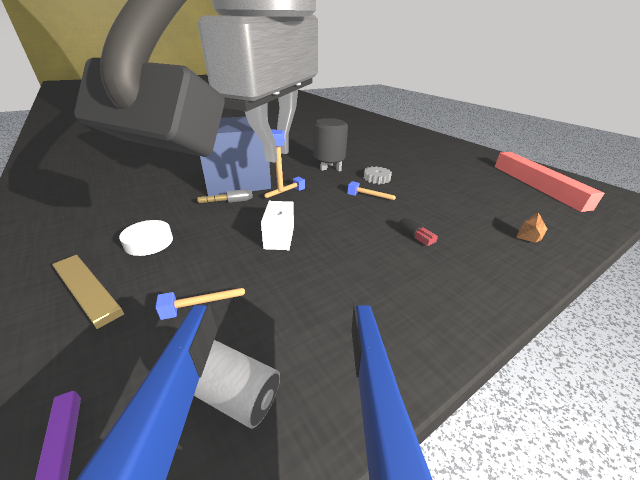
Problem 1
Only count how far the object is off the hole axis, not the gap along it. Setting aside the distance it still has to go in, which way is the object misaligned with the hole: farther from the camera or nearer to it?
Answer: Farther

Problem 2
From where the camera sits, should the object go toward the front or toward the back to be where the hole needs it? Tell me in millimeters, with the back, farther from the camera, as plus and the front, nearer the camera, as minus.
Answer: -30.3 mm

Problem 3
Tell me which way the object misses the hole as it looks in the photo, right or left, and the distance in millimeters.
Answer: Right, 3.5 millimeters

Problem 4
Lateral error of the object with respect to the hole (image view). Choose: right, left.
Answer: Right
